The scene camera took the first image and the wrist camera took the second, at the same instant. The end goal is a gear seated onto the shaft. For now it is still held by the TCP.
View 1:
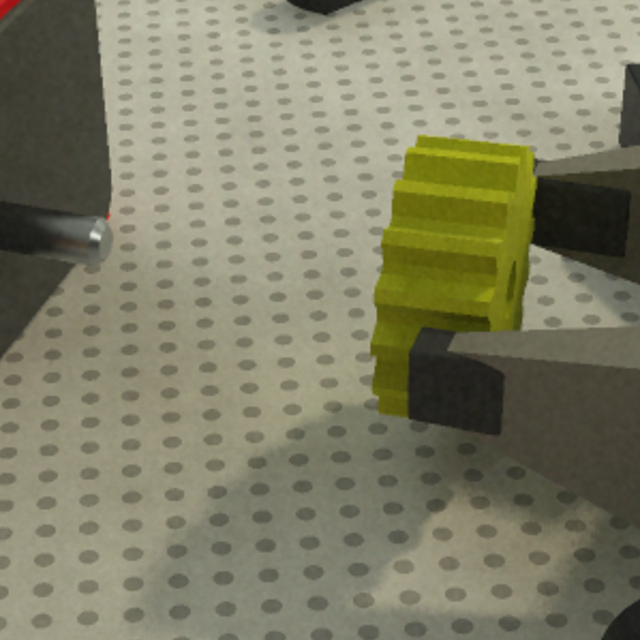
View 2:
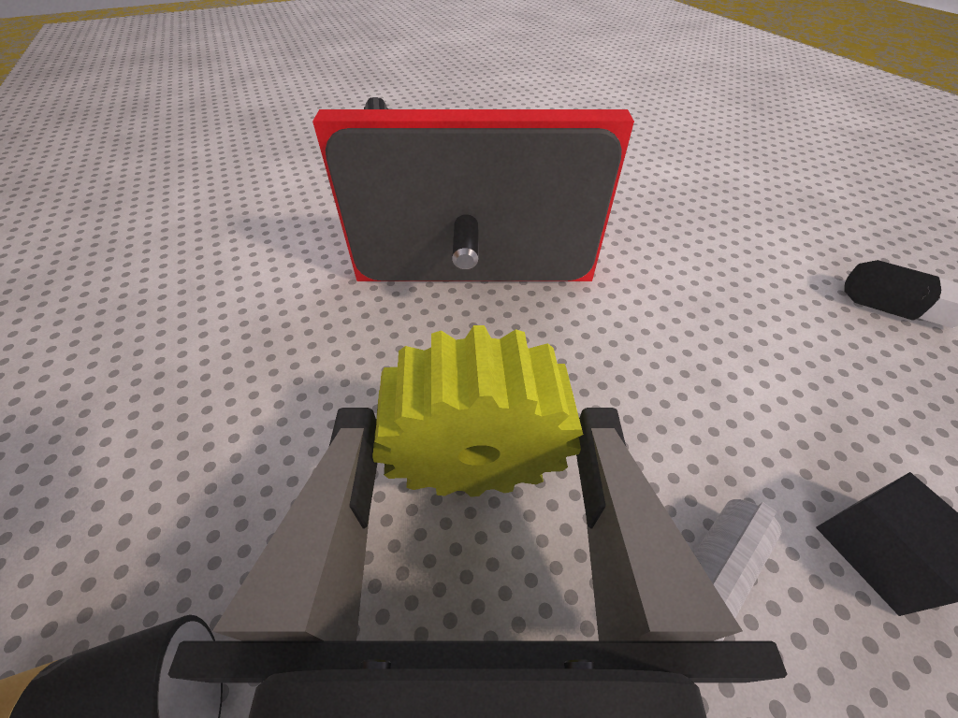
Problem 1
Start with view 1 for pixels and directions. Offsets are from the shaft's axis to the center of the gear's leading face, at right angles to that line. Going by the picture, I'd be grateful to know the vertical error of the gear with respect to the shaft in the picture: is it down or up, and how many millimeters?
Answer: Up, 3.5 mm

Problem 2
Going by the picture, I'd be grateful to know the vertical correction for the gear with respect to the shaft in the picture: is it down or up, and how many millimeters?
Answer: Down, 3.5 mm

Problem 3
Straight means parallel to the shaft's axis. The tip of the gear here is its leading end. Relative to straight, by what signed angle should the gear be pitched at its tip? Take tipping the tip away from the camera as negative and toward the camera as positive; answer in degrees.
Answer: -3°

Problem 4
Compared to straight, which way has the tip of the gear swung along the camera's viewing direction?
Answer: Toward the camera

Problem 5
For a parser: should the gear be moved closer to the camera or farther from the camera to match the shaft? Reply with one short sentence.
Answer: It should be moved closer to the camera.

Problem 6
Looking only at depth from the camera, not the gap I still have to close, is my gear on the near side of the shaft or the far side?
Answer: It's on the far side.

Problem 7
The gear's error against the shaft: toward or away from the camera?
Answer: Away

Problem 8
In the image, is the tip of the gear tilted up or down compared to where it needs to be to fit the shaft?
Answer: down

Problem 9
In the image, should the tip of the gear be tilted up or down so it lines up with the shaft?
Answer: up
